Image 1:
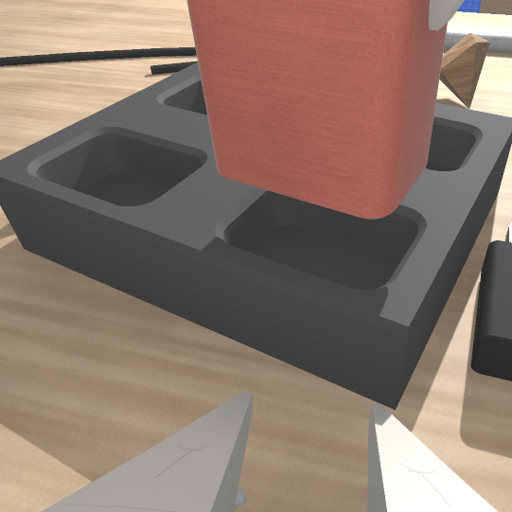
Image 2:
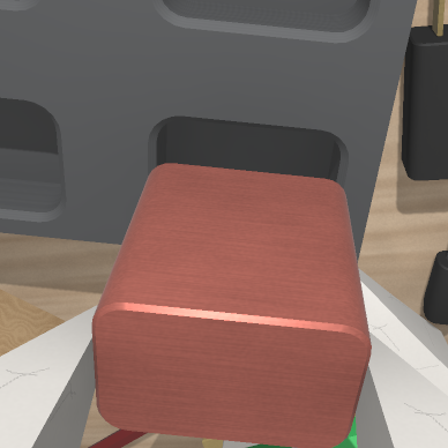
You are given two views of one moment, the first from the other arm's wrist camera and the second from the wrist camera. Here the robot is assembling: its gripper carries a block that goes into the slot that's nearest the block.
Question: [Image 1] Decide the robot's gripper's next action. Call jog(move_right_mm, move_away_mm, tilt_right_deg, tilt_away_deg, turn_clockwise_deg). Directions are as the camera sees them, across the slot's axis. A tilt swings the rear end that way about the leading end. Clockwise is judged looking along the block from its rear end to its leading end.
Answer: jog(-0.5, 0.4, 0, 0, 0)

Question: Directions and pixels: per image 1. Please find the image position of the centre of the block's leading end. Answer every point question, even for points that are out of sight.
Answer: (322, 167)

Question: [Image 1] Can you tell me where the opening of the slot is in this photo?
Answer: (321, 224)

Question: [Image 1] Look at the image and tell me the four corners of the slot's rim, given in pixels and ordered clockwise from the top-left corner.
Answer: (211, 233), (278, 174), (426, 216), (379, 291)

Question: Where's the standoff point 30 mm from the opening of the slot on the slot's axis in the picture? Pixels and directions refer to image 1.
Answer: (319, 124)

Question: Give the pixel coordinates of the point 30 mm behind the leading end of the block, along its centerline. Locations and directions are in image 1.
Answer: (320, 44)

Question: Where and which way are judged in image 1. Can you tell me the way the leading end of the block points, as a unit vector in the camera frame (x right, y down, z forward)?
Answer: [0.01, 0.74, 0.67]

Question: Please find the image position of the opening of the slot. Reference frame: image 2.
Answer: (245, 186)

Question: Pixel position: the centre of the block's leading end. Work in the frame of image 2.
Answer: (243, 225)

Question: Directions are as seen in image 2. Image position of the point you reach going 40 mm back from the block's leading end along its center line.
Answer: (230, 346)

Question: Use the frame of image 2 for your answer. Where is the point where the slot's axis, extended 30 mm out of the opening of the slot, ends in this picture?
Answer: (237, 253)

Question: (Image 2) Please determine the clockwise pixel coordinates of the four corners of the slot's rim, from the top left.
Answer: (155, 120), (345, 139), (325, 245), (154, 228)

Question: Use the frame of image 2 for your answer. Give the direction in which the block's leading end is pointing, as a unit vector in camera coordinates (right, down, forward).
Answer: [0.05, -0.49, 0.87]

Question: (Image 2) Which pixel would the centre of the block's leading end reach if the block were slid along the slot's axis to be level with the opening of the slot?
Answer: (247, 186)

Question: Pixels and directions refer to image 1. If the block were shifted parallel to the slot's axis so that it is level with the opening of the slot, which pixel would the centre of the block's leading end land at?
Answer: (323, 225)
